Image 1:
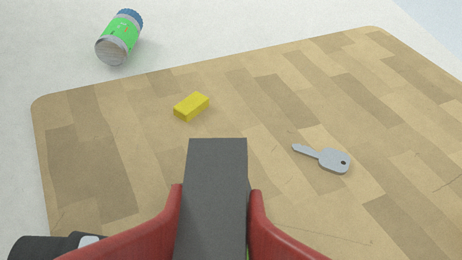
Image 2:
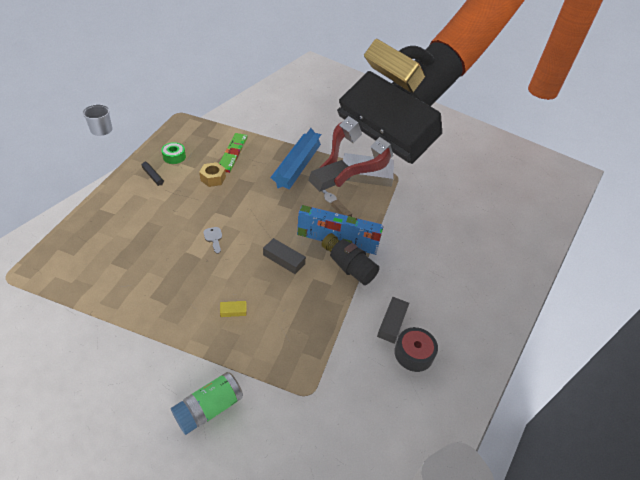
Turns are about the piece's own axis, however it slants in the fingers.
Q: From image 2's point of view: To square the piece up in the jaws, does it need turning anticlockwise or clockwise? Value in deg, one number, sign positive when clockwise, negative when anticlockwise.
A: -7
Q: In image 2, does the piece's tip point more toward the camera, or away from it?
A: toward
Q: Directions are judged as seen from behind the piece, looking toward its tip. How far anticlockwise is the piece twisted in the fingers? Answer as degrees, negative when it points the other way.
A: 7
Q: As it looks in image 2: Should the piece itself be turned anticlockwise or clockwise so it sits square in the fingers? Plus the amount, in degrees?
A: anticlockwise, 7°
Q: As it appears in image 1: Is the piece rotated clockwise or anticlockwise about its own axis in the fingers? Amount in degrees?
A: anticlockwise, 7°
